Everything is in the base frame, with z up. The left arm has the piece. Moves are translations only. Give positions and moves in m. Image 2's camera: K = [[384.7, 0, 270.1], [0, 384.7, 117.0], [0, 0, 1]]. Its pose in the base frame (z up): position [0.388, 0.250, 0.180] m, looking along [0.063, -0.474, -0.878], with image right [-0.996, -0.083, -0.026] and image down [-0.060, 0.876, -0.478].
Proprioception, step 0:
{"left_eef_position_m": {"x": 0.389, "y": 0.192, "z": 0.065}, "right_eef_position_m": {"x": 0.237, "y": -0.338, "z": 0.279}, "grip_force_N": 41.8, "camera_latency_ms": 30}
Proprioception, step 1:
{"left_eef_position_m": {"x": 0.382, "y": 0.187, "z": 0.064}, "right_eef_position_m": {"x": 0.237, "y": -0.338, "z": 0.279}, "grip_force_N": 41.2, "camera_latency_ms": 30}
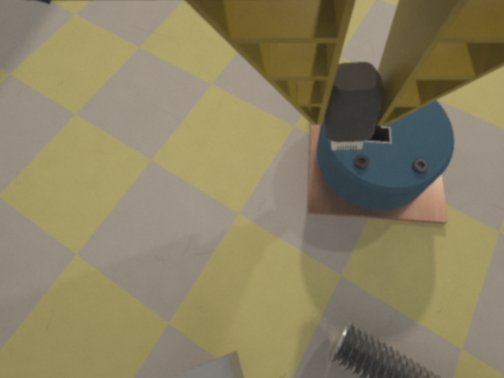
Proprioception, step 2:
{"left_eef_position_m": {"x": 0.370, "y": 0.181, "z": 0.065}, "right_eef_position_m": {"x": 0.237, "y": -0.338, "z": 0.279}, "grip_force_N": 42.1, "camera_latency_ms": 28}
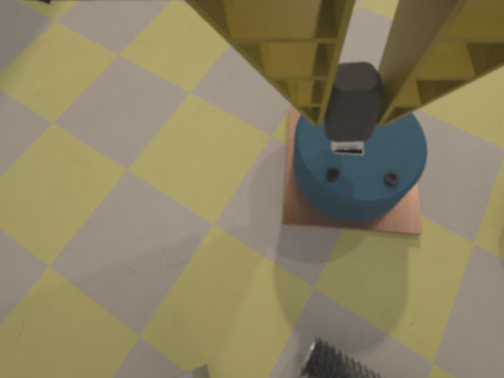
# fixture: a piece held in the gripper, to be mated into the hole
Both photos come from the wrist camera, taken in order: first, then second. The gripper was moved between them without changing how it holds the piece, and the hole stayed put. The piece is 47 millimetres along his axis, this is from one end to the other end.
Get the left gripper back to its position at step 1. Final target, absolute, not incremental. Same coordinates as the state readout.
{"x": 0.382, "y": 0.187, "z": 0.064}

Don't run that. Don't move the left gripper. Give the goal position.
{"x": 0.370, "y": 0.181, "z": 0.065}
